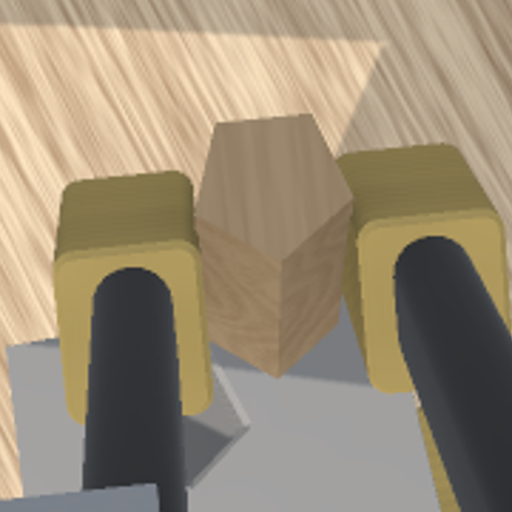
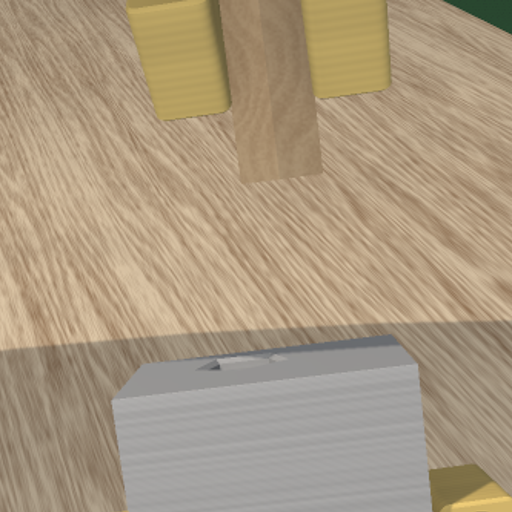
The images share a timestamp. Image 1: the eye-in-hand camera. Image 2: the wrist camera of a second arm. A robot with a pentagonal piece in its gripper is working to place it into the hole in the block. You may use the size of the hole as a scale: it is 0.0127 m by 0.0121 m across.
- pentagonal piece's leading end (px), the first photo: (269, 310)
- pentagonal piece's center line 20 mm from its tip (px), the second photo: (266, 39)
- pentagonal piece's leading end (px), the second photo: (282, 178)
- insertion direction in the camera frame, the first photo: [0.03, 0.54, 0.84]
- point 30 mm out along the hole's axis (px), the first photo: (165, 317)

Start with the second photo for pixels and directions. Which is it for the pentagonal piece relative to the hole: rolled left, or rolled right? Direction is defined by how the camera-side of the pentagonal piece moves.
left

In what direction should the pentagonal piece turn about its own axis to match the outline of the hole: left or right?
right

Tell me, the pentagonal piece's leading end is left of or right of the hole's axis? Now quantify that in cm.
right, 1.0 cm
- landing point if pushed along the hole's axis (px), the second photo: (303, 354)
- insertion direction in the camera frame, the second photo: [0.13, 0.98, 0.16]
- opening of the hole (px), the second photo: (242, 362)
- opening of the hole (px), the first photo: (180, 415)
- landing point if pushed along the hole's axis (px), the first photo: (270, 398)
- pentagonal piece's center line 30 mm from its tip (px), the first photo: (271, 191)

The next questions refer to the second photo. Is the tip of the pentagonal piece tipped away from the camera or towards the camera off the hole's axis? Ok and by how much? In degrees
away, 2°

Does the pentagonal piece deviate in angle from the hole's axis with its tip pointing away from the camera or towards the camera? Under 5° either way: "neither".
neither
